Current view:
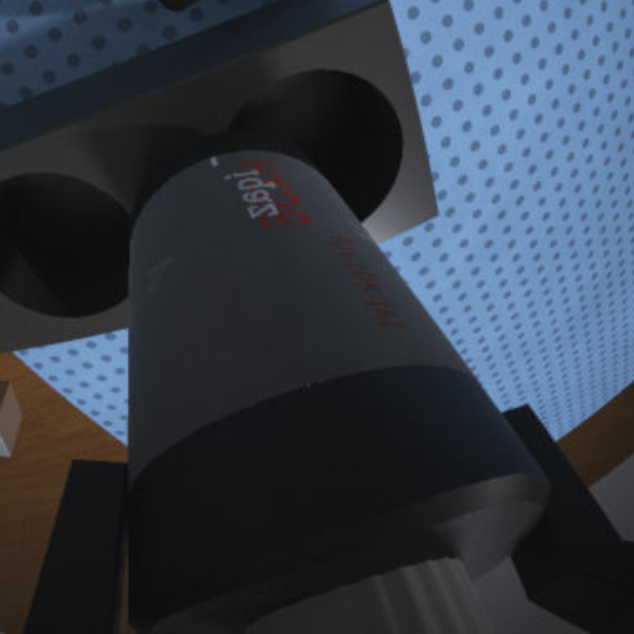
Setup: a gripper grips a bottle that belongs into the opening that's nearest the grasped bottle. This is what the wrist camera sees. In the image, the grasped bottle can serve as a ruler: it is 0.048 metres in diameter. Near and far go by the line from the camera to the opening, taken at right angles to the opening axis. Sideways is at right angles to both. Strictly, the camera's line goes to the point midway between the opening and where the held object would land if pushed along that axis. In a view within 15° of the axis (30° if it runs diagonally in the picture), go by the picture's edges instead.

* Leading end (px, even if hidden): (230, 219)
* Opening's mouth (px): (313, 164)
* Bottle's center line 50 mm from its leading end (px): (279, 368)
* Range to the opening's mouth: 13.4 cm

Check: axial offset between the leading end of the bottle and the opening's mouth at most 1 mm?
No
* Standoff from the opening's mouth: 8.6 mm
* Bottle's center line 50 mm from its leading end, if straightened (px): (258, 375)
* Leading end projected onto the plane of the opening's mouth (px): (226, 202)

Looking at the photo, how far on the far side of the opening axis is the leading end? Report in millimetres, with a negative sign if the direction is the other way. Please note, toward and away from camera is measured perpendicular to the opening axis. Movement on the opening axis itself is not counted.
1.2

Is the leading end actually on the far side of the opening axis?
Yes

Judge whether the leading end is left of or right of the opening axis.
Left

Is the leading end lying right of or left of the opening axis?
Left

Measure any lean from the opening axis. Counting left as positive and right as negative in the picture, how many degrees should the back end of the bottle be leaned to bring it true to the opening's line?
4°

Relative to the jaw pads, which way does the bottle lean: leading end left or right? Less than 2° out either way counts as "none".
Left
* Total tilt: 4°
